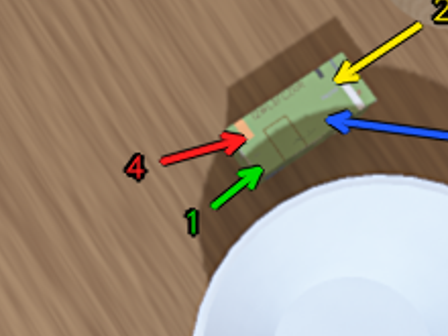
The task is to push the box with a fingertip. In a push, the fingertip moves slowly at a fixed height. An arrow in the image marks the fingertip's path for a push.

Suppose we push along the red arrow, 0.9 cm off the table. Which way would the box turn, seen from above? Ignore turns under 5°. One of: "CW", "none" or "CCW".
none

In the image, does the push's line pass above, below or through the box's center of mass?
Through it

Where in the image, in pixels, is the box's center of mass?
(297, 121)

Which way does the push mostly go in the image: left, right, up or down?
right

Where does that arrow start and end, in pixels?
From (163, 161) to (241, 139)
